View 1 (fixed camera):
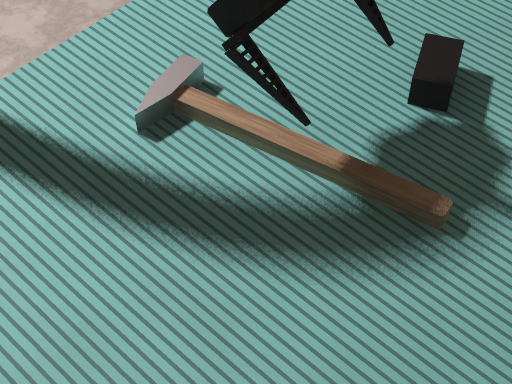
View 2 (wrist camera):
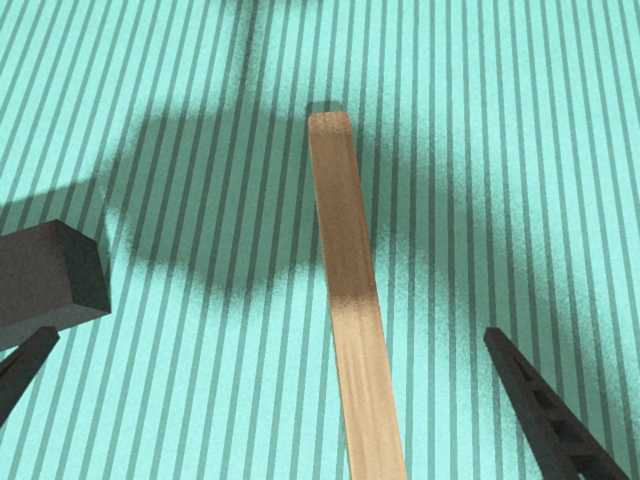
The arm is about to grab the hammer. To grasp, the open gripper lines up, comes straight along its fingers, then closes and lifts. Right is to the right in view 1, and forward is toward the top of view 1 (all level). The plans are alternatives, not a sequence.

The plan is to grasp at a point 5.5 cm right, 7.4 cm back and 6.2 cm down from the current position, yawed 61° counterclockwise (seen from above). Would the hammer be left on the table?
Yes.

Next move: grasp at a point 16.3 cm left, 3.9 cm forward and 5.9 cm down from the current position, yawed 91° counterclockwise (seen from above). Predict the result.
It's held firmly, and lifts cleanly.

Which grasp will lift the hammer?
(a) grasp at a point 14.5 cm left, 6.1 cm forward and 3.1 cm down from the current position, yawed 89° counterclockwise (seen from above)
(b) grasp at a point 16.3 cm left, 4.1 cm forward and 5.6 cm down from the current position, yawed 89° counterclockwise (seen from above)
(b)
